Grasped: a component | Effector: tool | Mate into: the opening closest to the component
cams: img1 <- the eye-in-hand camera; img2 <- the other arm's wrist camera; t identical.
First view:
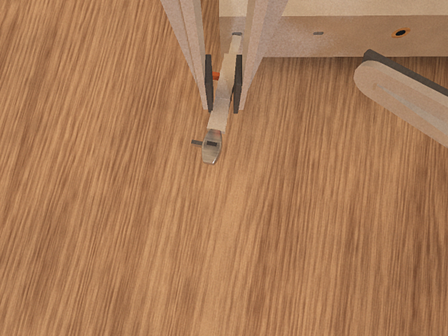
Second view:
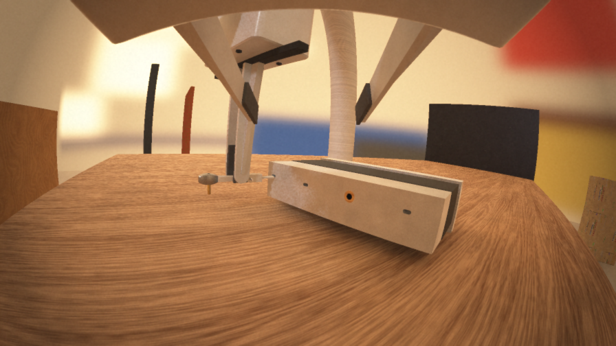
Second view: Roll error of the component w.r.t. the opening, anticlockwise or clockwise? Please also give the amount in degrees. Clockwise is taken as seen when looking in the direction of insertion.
Can't tell exactly from this view: somewhere between 32.0 degrees clockwise and 6.0 degrees anticlockwise. A closer look or another angle would help.
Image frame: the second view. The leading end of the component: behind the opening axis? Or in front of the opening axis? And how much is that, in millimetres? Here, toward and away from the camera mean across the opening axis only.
0 mm
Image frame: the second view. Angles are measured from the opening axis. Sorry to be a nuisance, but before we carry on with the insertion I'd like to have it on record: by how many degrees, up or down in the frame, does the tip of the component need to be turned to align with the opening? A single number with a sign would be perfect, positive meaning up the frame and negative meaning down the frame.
+2.4°
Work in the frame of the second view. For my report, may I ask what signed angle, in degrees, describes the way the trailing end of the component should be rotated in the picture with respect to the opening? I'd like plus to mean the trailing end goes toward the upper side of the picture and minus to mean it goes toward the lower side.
-2.4°
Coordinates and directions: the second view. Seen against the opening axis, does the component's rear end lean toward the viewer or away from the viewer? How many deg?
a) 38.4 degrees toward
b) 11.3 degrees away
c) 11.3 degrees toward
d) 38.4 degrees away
b
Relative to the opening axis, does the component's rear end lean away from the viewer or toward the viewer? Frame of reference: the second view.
Away
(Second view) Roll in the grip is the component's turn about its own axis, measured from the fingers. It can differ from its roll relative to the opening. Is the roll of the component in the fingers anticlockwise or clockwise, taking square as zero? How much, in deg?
Hard to tell from this view: probably between 23.0 degrees clockwise and 15.0 degrees anticlockwise. I'd look again from closer, or from another side.
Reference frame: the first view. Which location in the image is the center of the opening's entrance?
[237, 33]
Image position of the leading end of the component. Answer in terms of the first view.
[237, 36]
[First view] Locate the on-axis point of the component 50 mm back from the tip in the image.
[216, 126]
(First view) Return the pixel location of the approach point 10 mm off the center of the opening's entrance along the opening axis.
[237, 51]
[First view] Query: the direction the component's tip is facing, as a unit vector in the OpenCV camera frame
[0.21, -0.97, 0.14]
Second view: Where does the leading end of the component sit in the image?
[273, 177]
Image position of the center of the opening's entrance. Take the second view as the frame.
[273, 175]
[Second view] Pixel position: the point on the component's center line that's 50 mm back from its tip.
[220, 178]
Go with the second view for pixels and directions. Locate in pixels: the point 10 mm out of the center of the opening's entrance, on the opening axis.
[265, 176]
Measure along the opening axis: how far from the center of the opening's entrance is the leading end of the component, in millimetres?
1 mm
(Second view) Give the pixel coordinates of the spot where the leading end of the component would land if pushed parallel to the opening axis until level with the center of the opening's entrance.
[273, 177]
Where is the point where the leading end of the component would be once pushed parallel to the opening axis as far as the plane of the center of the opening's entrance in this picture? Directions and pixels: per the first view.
[237, 35]
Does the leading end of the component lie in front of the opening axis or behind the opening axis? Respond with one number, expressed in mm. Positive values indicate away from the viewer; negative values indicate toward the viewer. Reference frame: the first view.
1
